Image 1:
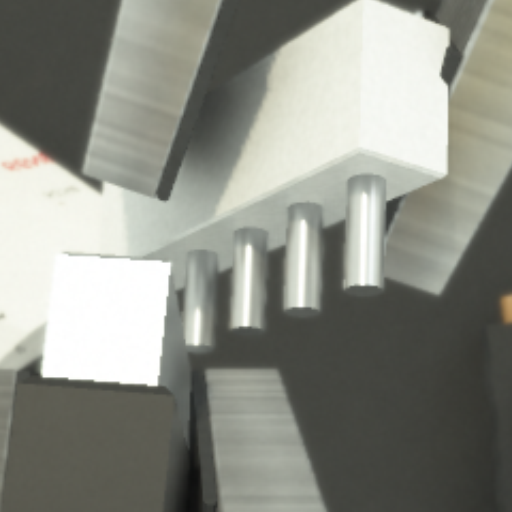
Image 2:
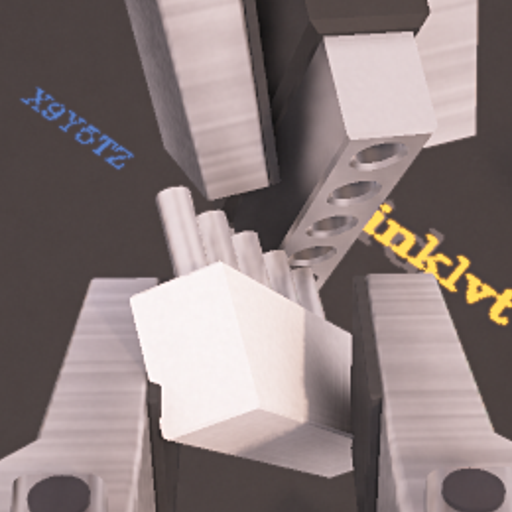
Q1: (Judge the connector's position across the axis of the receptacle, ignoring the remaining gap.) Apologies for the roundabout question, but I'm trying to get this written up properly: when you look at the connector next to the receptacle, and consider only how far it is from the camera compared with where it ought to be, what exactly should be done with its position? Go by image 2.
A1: Move it farther from the camera

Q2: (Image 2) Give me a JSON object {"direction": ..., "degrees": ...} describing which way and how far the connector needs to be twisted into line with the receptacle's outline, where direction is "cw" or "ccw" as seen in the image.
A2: {"direction": "cw", "degrees": 36}

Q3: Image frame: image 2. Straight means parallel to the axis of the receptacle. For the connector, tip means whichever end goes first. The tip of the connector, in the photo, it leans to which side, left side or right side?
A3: left

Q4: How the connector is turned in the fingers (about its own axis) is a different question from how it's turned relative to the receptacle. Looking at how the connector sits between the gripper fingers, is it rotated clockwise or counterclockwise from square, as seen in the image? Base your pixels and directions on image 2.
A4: Counterclockwise

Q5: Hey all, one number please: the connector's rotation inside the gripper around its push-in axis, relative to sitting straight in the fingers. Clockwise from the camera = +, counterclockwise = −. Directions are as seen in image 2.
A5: -23°

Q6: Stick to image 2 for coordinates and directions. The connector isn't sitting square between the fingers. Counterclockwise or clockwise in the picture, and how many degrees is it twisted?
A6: Counterclockwise, 23°

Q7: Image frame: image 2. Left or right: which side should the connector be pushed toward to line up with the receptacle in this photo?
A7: right

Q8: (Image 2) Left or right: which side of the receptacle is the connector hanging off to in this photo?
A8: left

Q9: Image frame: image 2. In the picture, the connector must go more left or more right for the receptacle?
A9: More right
